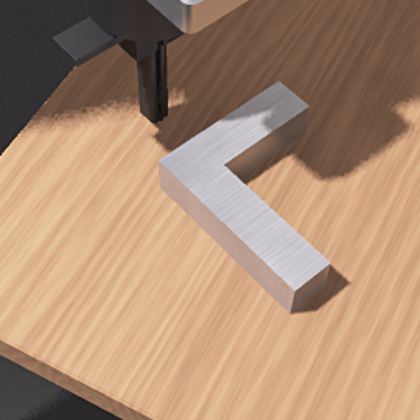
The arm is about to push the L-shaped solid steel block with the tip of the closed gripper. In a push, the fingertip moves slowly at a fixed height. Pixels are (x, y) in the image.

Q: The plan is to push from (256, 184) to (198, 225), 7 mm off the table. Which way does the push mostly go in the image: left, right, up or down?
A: left

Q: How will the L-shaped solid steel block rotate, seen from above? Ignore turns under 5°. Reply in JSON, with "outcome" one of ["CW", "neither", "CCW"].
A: {"outcome": "neither"}
